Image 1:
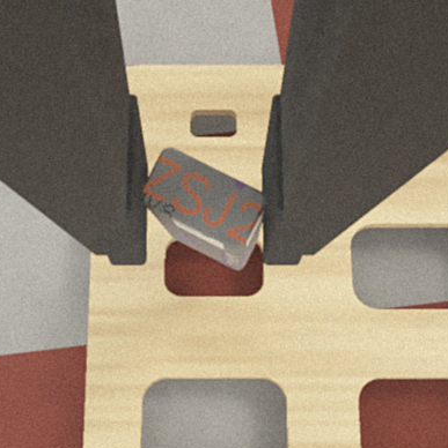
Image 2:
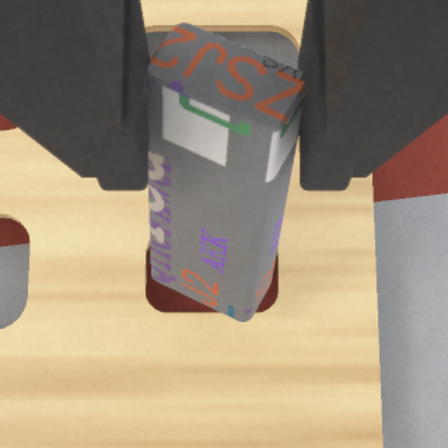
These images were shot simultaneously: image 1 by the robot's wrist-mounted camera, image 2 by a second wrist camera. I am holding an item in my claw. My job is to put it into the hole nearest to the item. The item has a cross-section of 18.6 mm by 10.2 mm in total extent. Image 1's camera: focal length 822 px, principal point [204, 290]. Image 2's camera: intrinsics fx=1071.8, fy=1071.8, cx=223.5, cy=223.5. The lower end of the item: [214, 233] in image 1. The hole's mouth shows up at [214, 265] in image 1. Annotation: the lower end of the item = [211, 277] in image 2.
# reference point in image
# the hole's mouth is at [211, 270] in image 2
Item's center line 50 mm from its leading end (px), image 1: [204, 202]
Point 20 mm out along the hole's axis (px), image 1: [215, 237]
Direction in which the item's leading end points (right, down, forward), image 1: [0.04, 0.03, 1.00]
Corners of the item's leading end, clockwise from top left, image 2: [177, 234], [271, 278], [246, 323], [151, 277]
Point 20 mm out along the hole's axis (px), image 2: [210, 242]
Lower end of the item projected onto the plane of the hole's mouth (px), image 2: [211, 292]
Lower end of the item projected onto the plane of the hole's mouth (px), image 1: [213, 250]

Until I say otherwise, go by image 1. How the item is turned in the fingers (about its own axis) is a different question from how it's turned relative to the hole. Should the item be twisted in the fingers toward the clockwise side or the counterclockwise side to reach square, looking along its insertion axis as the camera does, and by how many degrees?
the counterclockwise side, 27 degrees

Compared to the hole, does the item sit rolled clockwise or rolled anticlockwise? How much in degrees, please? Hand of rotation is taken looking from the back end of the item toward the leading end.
Clockwise, 27°

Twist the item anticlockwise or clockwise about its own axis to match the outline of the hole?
Anticlockwise

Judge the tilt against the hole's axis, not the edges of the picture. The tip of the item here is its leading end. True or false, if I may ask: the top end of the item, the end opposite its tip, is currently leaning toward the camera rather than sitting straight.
True

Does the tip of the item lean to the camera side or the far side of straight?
It leans to the far side, by 14°.

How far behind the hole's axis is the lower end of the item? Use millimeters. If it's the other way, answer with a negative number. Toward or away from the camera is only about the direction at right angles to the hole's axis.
3.9

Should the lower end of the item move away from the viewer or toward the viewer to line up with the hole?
Toward

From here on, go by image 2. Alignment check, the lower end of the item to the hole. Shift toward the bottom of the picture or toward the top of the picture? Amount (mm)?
Up, 3.9 mm
